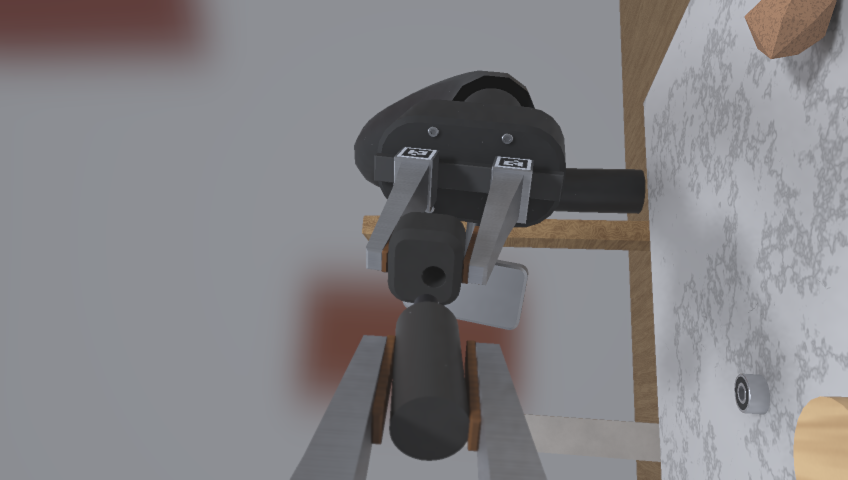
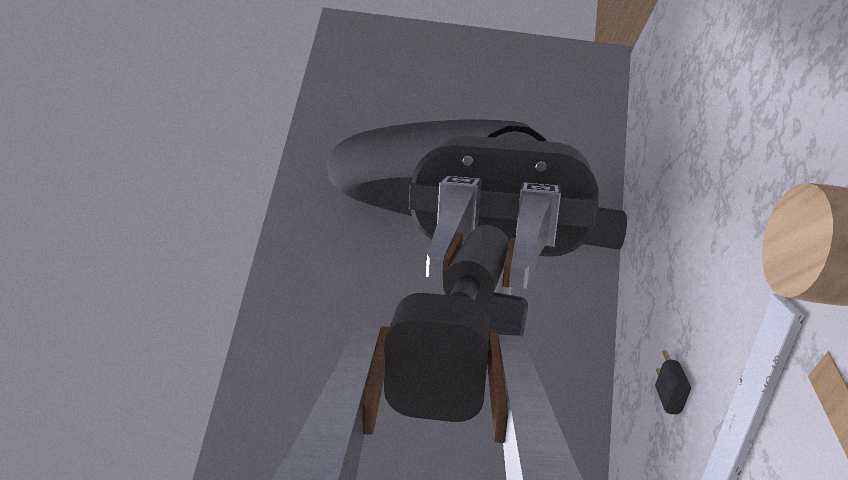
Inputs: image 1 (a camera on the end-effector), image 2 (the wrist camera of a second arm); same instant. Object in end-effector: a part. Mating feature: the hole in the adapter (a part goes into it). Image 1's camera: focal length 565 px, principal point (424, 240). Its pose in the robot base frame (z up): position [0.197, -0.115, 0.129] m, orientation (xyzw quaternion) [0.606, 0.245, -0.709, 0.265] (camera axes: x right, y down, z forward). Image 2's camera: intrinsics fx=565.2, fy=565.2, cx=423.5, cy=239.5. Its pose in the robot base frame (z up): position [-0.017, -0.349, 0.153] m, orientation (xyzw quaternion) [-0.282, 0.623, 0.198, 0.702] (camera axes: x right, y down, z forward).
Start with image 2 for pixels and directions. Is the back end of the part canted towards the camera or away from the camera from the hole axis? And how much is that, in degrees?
1 degree away
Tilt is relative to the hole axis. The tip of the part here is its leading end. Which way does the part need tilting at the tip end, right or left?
Right
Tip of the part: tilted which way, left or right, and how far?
8° to the left
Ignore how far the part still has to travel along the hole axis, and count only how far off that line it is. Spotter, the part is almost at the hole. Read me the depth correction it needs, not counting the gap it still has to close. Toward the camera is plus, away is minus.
+1.7 mm
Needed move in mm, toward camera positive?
1.7 mm
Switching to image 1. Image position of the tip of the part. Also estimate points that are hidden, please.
(426, 304)
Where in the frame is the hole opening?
(433, 277)
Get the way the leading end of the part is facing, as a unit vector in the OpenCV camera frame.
[-0.01, -0.39, 0.92]
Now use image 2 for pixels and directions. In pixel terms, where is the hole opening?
(454, 332)
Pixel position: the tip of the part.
(459, 302)
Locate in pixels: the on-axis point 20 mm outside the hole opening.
(460, 296)
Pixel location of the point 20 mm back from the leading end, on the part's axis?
(472, 276)
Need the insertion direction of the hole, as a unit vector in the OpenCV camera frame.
[-0.13, 0.36, -0.92]
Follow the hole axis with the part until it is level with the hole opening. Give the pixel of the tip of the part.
(454, 338)
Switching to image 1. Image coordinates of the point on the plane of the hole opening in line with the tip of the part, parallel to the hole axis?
(434, 272)
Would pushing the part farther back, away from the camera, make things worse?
No
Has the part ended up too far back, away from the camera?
No
